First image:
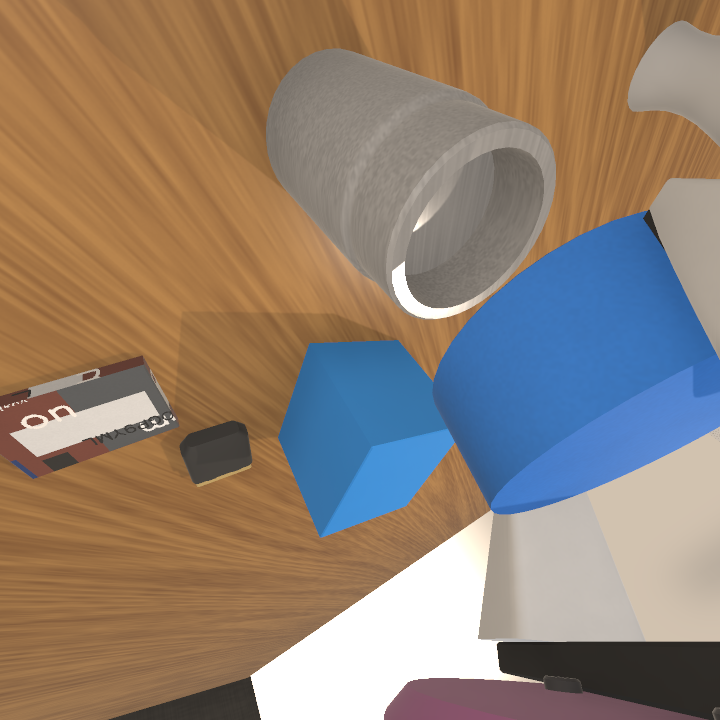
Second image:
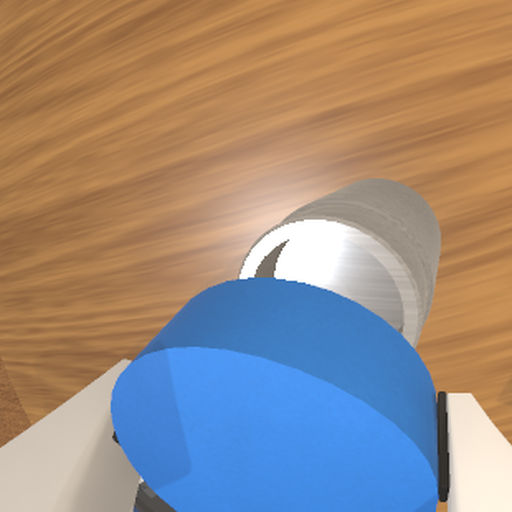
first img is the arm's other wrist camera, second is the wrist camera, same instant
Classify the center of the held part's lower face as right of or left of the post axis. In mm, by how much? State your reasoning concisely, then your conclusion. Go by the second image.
Leading end at (294, 398), post at (323, 311)
Gap along the axis ≈ 33.0 mm
Pushed straight on, it lands at (336, 332)
Its miss has a component of 11.5 px right
Scale that way ≈ 3.86 px/mm
Offset = 11.5 / 3.86 = 3.0 mm
Answer: right, 3.0 mm
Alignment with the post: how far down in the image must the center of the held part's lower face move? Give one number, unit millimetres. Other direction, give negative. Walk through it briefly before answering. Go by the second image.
Leading end at (294, 398), post at (323, 311)
Gap along the axis ≈ 33.0 mm
Pushed straight on, it lands at (336, 332)
Its miss has a component of 20.1 px down in the image
Scale that way ≈ 3.59 px/mm
Offset = 20.1 / 3.59 = 5.6 mm
Answer: -5.6
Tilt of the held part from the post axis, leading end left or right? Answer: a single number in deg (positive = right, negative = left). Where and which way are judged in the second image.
-3
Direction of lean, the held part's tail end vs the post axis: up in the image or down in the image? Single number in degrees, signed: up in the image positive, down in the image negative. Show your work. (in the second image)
Leading end at (294, 398)
20 mm back along its center line: (264, 474)
If it were straight, that would be at (254, 459)
The difference has a component of 15.2 px down in the image
At about 4.65 px/mm, that's 15.2 / 4.65 = 3.3 mm
Its tail end leans asin(3.3 / 20) = 9° that way, so its leading end points up in the image
Answer: -9
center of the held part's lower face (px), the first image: (561, 341)
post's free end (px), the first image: (475, 239)
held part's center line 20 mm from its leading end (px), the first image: (640, 430)
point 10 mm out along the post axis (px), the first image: (504, 259)
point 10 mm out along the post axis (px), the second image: (311, 326)
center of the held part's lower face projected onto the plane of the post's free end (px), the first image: (455, 257)
